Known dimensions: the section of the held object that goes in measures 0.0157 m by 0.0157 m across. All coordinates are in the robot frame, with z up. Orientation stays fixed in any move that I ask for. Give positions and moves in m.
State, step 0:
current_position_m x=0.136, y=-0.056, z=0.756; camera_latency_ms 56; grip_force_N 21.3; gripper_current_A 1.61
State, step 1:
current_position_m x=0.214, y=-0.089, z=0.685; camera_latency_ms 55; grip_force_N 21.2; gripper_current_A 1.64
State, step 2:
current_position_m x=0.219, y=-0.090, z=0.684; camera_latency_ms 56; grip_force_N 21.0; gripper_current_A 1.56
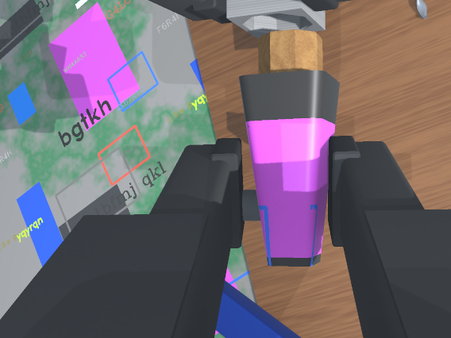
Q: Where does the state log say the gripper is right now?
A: x=0.219, y=-0.090, z=0.684
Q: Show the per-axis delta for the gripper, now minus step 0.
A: x=0.083, y=-0.034, z=-0.072
